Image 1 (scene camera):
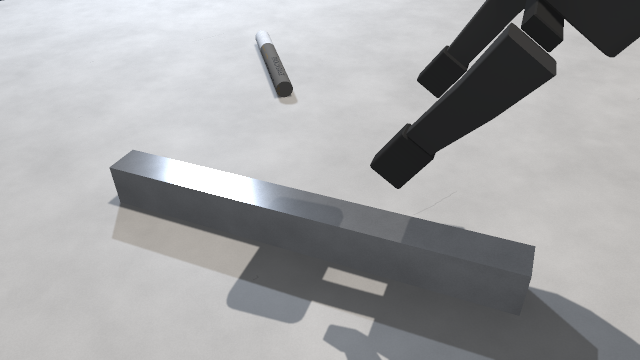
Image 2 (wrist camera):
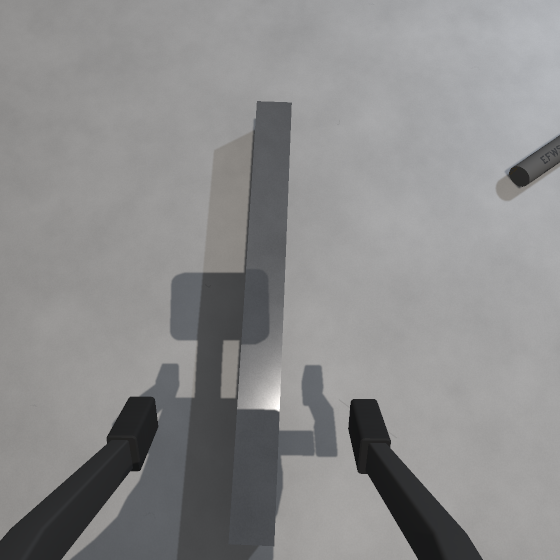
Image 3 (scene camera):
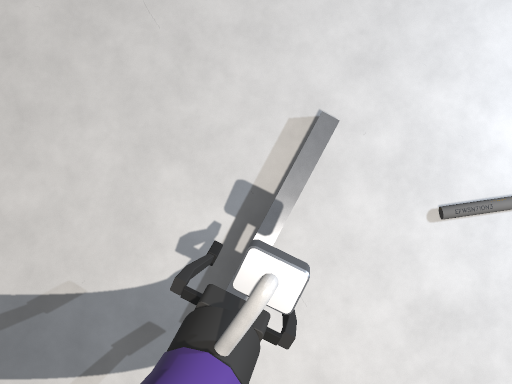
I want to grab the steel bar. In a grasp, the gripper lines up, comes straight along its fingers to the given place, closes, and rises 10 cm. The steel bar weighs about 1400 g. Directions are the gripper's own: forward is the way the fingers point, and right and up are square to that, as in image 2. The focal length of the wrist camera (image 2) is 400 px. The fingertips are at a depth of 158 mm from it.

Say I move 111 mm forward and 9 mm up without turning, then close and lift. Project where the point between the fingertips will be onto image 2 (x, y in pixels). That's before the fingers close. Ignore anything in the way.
(264, 287)

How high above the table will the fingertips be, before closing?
9 mm

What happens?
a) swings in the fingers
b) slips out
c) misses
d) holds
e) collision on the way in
d

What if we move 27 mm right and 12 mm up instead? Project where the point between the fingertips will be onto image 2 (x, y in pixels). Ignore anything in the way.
(322, 389)

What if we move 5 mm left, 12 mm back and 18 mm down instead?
(239, 473)
